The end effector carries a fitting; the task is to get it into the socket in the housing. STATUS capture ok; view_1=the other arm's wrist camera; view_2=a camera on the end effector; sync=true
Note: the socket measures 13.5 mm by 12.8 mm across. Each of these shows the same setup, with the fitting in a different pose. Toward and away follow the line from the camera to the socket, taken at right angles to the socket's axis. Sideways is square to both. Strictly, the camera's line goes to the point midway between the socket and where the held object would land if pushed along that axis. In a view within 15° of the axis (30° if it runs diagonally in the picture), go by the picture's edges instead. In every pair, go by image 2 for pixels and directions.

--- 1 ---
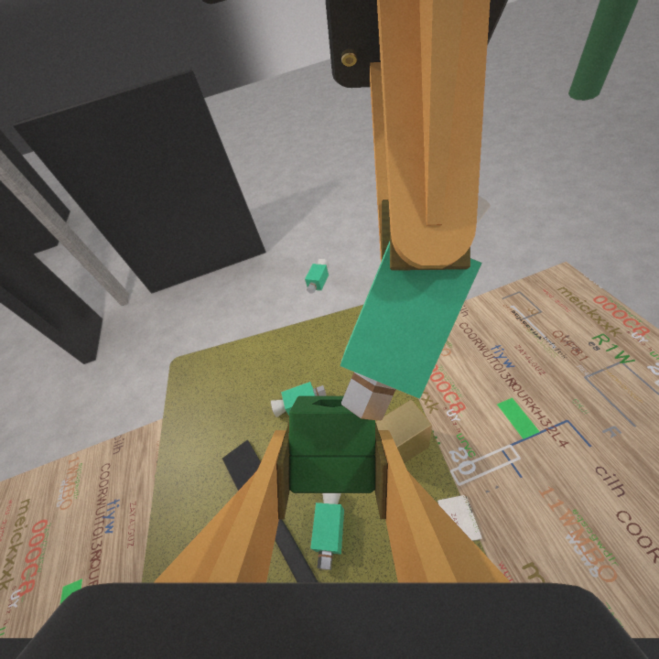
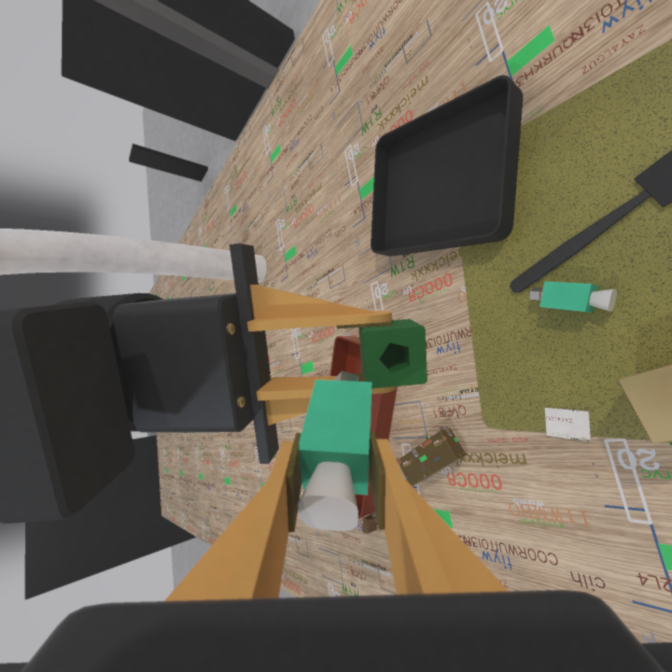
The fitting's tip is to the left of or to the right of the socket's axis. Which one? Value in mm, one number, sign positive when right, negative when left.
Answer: -22.8

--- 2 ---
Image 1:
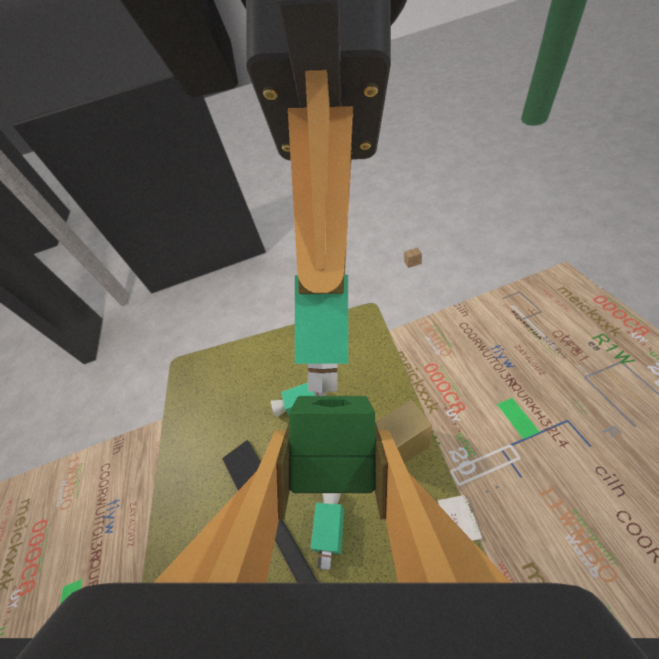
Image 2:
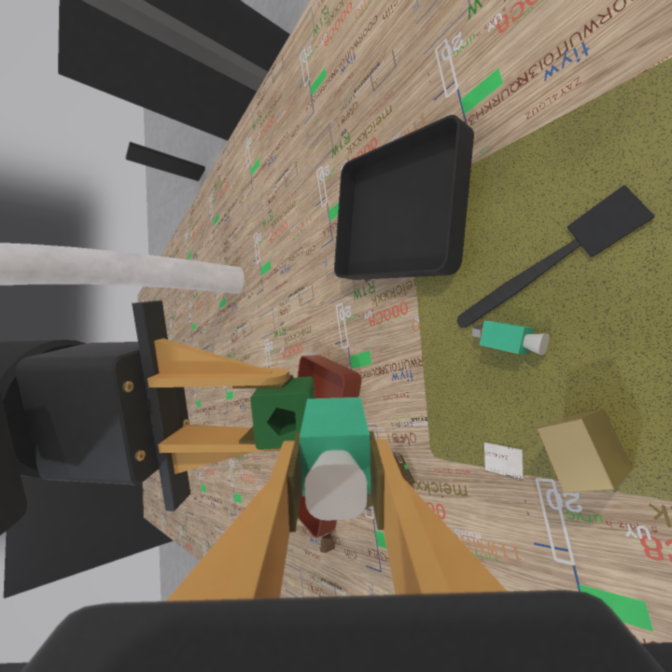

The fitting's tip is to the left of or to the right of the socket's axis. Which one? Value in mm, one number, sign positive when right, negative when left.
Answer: 21.5

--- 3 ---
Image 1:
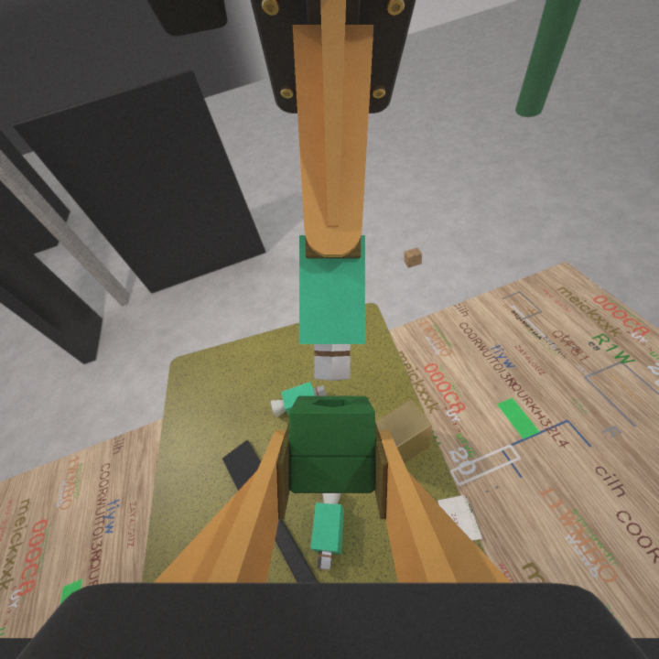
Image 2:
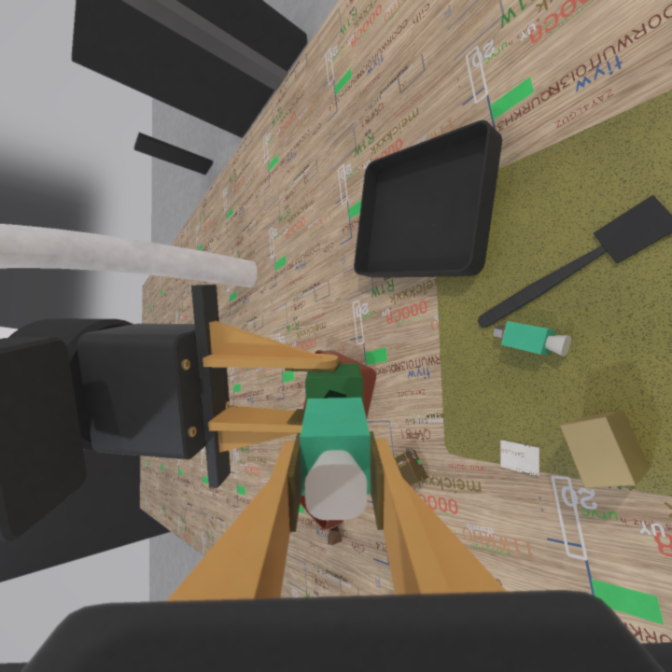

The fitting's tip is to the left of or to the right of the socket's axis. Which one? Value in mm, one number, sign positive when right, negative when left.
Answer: 0.0

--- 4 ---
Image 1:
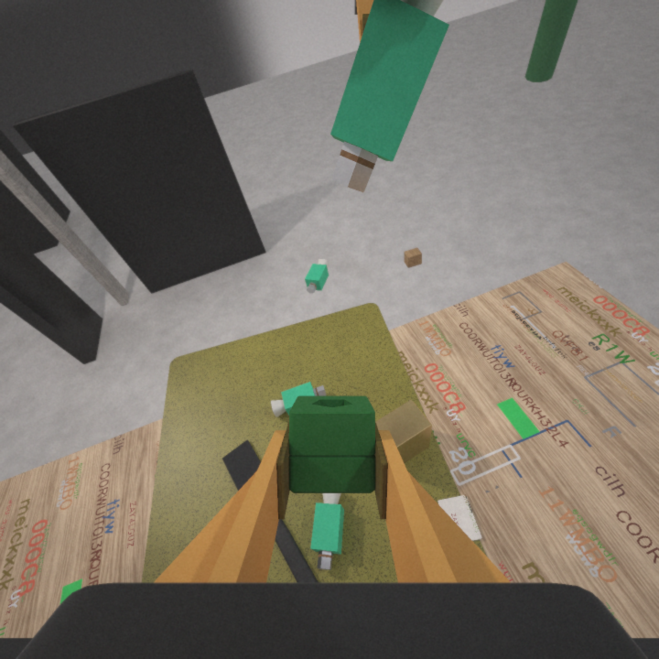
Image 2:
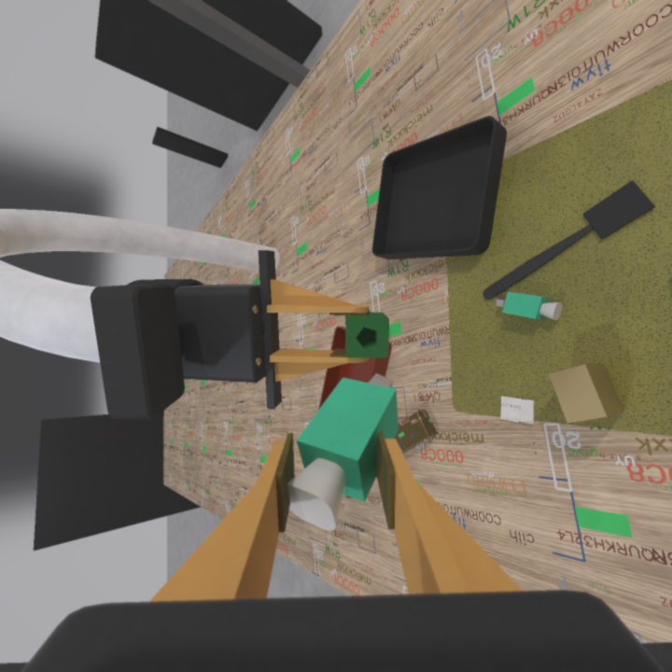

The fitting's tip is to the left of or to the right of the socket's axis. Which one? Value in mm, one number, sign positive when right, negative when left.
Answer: 0.9
